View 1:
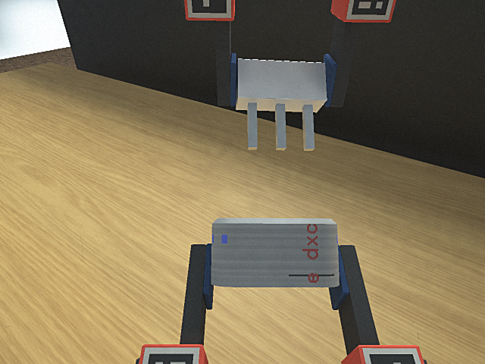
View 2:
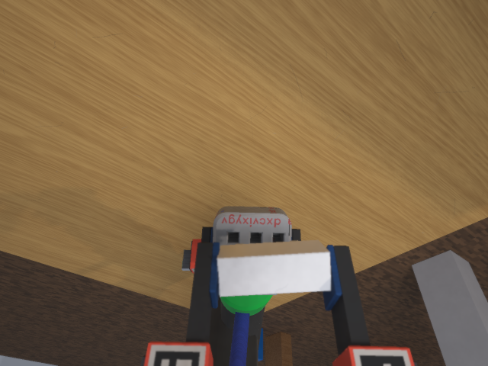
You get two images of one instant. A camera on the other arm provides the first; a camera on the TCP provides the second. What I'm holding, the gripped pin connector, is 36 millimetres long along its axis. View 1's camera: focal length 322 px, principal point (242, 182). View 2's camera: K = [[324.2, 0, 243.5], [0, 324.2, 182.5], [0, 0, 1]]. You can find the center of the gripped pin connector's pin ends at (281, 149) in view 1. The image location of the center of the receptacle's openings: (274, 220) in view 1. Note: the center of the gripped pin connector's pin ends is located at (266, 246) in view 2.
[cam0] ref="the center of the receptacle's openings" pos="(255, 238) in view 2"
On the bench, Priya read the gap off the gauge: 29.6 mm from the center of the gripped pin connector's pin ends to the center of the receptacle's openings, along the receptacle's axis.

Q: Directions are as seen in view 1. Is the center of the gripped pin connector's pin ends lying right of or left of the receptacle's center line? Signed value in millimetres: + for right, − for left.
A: 2.9
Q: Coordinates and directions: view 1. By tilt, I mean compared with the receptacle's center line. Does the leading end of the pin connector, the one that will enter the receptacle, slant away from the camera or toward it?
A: toward
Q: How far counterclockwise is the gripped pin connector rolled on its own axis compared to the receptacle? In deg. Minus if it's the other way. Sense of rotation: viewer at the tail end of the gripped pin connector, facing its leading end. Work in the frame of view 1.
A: 5
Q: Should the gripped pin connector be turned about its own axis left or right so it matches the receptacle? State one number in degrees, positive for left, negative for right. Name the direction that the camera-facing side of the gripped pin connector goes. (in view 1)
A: 5
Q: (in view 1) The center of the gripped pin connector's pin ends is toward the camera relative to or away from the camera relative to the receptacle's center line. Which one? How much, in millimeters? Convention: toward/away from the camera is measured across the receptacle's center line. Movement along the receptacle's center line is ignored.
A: away, 5.1 mm
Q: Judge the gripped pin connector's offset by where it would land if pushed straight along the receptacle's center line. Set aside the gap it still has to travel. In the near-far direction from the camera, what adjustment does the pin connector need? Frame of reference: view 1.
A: Move it nearer the camera.
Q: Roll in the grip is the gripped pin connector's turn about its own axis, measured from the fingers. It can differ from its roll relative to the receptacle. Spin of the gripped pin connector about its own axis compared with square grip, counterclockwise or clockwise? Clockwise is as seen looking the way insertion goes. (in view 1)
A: counterclockwise
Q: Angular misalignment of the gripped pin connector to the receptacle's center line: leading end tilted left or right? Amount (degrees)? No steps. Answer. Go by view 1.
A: right, 1°
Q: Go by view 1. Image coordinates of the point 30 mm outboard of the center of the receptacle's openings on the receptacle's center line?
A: (274, 145)
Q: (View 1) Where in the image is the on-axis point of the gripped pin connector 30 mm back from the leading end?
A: (279, 82)
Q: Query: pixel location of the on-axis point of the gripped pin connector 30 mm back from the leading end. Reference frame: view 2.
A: (272, 268)
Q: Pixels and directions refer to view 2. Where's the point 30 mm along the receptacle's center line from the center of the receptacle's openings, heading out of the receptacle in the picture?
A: (258, 256)
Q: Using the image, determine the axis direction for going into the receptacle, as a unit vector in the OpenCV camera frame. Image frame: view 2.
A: [-0.01, -0.10, 1.00]
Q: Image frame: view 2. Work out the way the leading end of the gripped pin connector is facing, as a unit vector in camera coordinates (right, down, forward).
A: [0.00, -0.06, 1.00]
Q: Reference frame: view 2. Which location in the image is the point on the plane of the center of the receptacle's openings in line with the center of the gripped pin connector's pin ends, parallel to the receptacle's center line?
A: (262, 229)
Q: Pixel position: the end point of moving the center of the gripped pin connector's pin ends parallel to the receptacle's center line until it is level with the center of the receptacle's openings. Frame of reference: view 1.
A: (281, 220)
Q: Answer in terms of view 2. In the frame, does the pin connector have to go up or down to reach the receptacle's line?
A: It has to go down in the frame.
